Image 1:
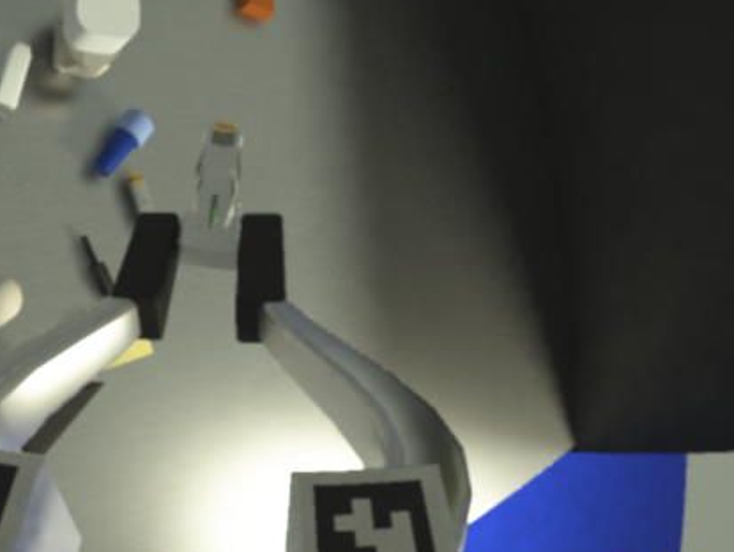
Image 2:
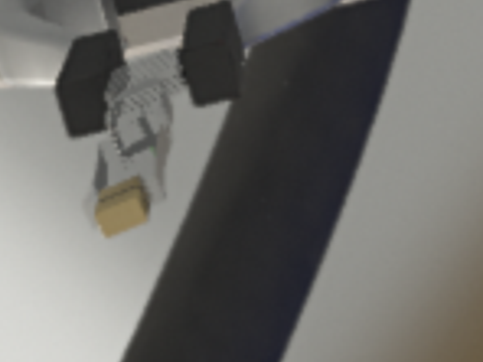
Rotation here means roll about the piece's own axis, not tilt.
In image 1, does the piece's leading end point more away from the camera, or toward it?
Away

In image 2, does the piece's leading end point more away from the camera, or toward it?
Toward

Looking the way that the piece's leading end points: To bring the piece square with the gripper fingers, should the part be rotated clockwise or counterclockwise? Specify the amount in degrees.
9° counterclockwise

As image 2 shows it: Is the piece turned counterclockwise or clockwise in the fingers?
Counterclockwise

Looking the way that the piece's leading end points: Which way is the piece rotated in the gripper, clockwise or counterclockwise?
Clockwise
